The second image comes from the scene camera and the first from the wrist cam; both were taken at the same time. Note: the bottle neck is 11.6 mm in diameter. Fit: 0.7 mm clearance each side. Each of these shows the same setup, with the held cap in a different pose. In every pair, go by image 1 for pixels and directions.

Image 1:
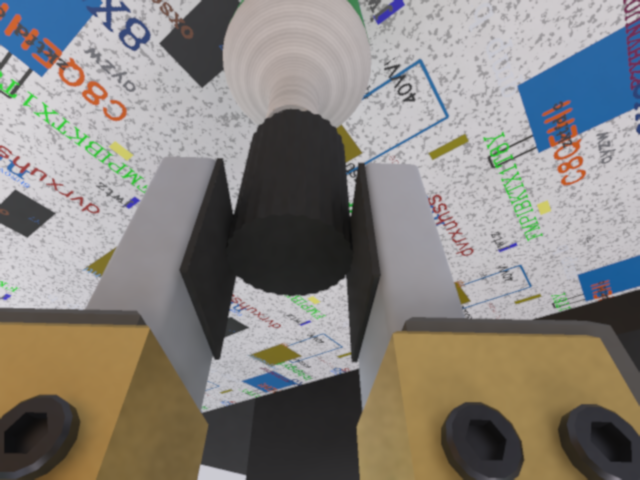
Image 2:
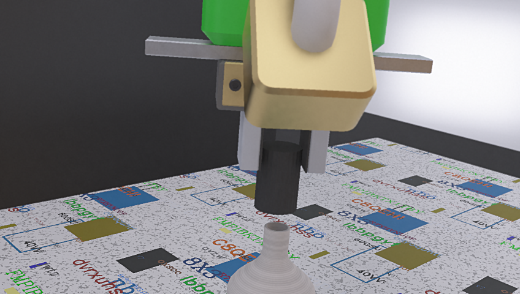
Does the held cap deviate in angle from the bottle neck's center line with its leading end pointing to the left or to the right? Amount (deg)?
0.0°
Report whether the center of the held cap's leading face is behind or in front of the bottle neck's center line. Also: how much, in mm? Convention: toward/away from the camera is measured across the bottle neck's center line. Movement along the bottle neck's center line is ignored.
in front, 0.3 mm
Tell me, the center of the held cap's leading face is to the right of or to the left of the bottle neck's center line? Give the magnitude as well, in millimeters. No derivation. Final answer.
right, 1.7 mm
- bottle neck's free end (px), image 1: x=291, y=129
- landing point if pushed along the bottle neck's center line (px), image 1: x=299, y=129

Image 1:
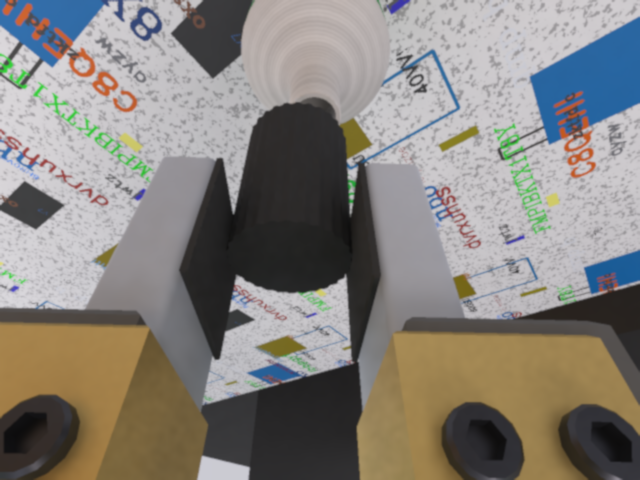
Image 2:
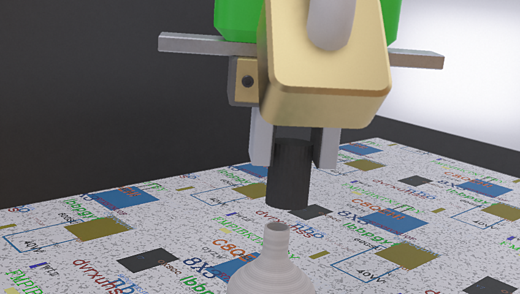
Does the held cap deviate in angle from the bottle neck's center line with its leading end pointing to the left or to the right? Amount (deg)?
right, 0.2°
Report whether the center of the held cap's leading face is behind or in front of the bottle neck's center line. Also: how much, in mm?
in front, 0.1 mm
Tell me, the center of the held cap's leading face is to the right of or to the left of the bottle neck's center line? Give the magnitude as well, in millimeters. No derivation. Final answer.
left, 3.0 mm
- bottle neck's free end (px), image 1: x=314, y=118
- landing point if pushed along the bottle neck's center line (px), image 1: x=300, y=117
